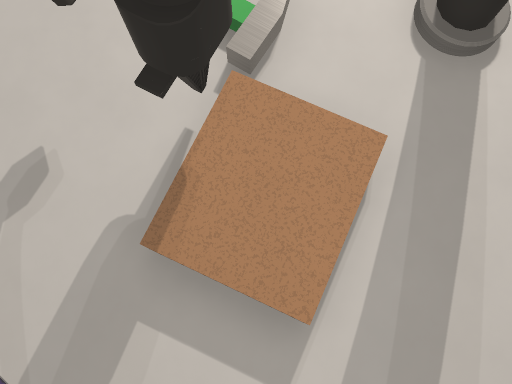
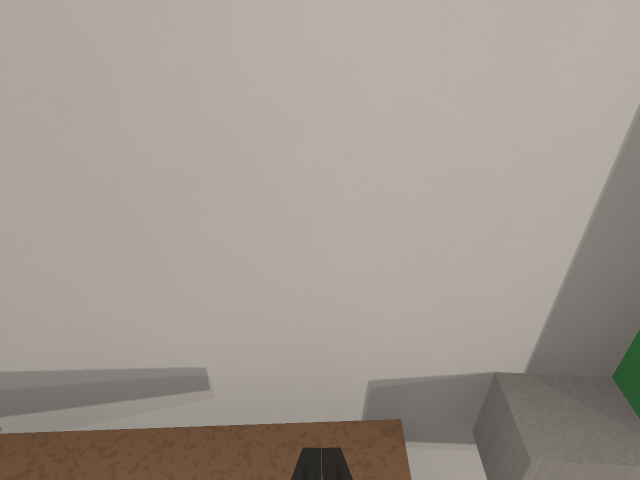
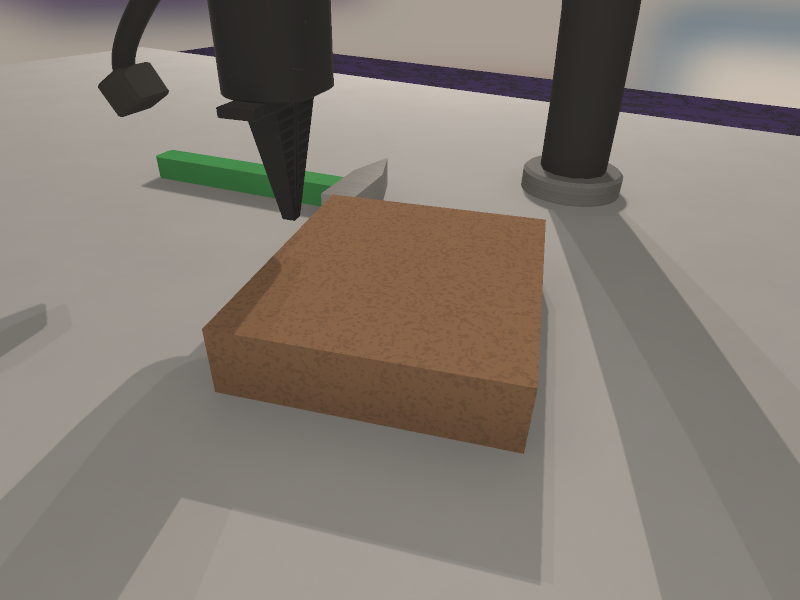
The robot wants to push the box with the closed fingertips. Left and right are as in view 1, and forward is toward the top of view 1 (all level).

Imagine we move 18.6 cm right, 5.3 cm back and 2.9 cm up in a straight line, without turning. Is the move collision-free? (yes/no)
no
